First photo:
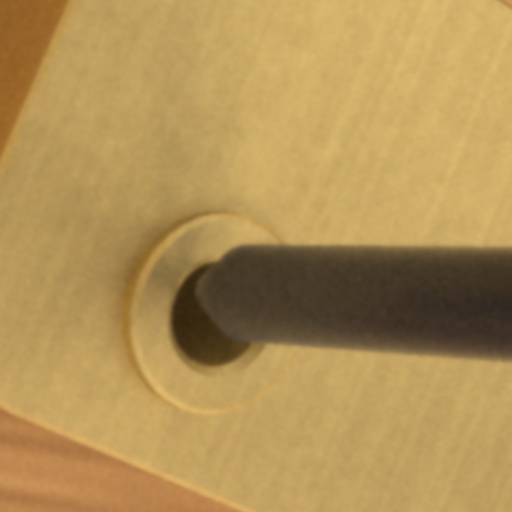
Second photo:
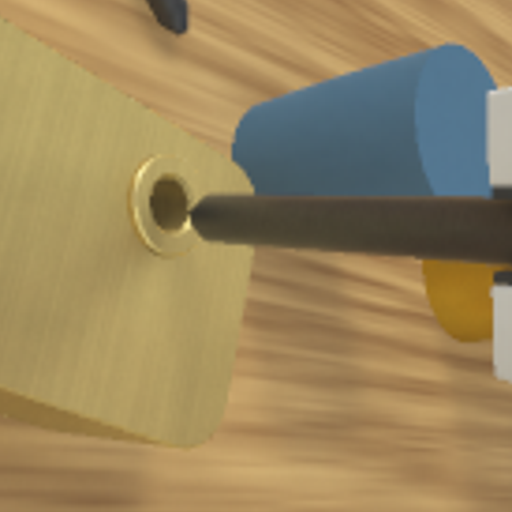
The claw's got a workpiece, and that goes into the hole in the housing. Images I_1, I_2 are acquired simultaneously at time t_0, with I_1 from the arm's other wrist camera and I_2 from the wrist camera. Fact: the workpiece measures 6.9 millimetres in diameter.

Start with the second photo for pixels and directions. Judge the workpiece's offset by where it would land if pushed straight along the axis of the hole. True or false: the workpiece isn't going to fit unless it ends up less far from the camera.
True

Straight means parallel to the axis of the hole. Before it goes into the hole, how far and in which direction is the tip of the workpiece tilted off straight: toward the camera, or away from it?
8° away from the camera

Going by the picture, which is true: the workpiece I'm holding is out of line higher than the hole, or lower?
lower

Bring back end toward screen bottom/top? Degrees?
Toward screen top, 6°

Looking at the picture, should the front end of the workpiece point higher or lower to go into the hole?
lower

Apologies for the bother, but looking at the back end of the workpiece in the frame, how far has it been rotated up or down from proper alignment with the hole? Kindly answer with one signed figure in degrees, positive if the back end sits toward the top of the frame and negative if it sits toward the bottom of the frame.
-6°
